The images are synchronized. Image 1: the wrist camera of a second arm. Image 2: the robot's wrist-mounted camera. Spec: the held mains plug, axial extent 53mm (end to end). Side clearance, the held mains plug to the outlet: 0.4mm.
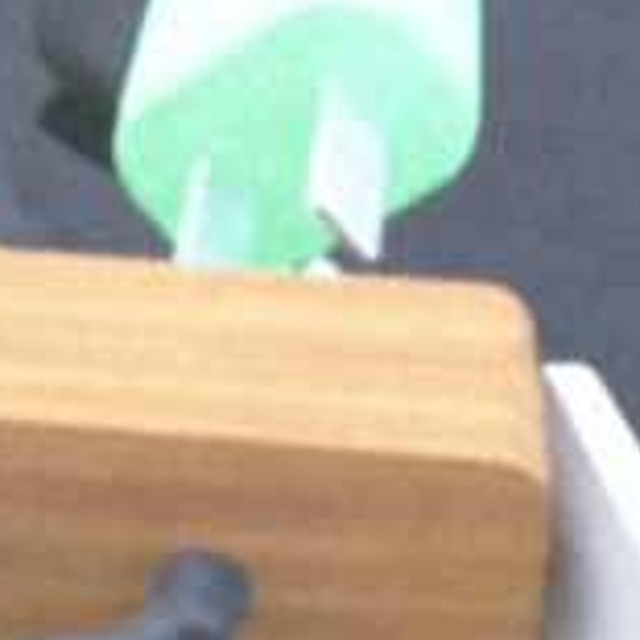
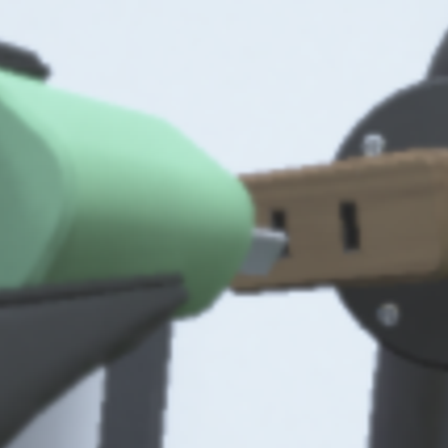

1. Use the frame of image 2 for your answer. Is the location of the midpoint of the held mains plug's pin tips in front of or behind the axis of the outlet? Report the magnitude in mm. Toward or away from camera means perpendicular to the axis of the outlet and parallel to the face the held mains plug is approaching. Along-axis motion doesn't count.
behind, 2.0 mm

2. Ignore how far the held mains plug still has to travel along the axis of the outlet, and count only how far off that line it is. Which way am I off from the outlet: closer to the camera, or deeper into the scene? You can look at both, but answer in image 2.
Deeper into the scene.

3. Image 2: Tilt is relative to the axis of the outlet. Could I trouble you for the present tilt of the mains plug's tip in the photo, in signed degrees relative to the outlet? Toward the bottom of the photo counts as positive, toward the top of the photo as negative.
+6.8°

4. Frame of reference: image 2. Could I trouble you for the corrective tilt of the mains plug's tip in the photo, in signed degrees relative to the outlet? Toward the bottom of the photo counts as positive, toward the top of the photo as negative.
-6.8°

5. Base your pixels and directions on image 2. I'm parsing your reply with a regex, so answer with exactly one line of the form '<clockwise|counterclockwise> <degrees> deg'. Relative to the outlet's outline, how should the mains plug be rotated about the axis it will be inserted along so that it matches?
counterclockwise 39.7 deg

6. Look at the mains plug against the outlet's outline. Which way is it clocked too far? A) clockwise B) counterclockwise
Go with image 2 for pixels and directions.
A

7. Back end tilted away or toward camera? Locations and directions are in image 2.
away

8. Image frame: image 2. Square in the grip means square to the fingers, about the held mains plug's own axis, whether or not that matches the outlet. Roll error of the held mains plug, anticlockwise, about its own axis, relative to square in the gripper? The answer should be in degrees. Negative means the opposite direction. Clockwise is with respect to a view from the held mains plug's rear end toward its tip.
+17.6
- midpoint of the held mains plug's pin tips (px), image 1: [271, 274]
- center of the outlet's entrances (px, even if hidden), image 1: [227, 396]
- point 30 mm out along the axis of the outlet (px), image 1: [254, 202]
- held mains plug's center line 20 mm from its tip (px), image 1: [291, 135]
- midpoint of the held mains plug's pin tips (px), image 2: [246, 229]
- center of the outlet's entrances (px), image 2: [314, 230]
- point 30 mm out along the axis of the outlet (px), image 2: [206, 235]
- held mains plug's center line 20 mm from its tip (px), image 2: [161, 215]
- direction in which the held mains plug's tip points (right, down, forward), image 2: [0.50, 0.11, 0.86]
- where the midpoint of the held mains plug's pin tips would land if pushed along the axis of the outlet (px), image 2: [302, 227]
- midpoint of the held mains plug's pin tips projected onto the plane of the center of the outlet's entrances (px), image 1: [258, 390]

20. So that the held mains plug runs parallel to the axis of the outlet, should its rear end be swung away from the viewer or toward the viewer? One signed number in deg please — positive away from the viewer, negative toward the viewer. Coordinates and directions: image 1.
+7.0

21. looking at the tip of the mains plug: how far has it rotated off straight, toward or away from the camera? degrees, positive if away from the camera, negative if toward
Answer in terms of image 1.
+7.0°
